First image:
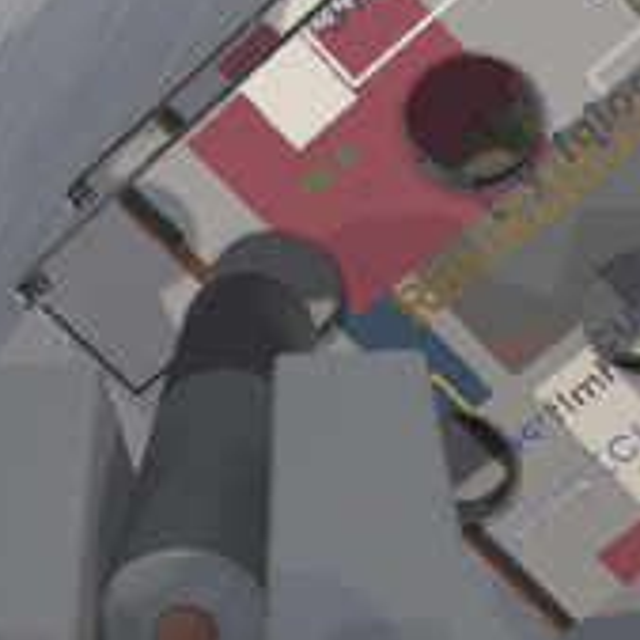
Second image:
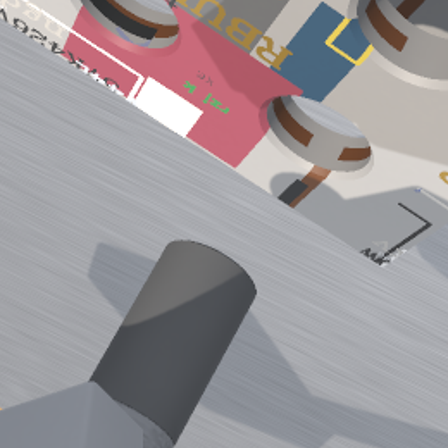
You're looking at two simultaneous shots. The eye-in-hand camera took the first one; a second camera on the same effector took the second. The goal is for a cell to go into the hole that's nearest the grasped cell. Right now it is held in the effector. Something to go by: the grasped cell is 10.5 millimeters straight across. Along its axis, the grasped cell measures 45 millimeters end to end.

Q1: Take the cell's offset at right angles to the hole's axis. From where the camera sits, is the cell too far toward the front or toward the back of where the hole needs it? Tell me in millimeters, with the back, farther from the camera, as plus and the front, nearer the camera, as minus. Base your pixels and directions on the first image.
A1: -3.9 mm

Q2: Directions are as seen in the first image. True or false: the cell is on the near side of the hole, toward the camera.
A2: True

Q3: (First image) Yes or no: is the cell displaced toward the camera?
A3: Yes

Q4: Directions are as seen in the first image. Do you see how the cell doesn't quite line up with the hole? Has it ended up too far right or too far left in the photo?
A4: It's ended up too far left.

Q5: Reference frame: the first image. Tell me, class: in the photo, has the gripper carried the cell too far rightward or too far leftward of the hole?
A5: It has carried it too far leftward.
